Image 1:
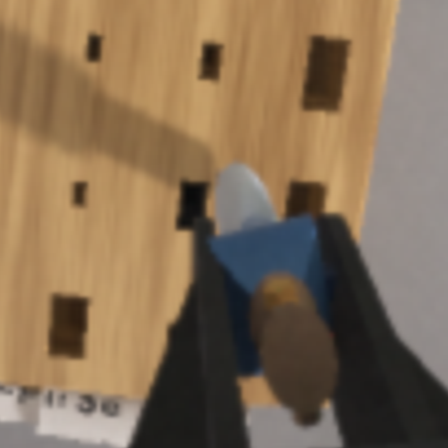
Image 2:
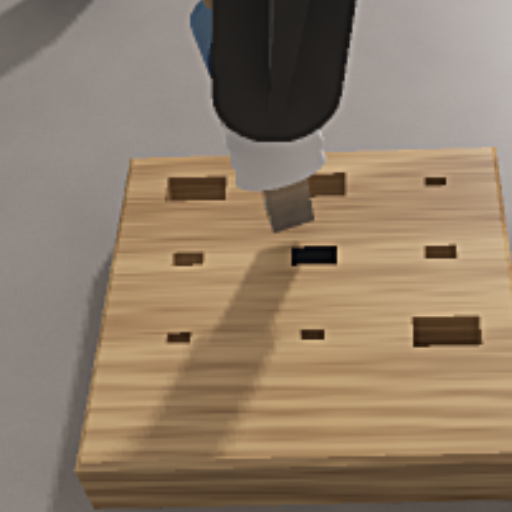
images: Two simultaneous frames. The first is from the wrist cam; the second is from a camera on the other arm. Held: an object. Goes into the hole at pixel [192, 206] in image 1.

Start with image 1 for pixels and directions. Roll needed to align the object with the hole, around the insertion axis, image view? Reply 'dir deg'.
cw 19
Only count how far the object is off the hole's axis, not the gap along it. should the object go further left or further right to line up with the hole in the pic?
further left
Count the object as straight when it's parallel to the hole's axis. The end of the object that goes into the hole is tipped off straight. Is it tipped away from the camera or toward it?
away
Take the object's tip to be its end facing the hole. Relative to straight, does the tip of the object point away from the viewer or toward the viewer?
away
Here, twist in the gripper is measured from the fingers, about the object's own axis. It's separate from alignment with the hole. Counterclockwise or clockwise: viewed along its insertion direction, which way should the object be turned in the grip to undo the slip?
It should be turned clockwise in the grip.
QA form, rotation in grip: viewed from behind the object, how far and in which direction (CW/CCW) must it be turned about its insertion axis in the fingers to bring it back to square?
12° CW
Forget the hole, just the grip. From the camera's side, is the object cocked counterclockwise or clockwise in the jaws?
counterclockwise
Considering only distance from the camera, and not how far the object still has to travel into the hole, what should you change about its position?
Move it farther from the camera
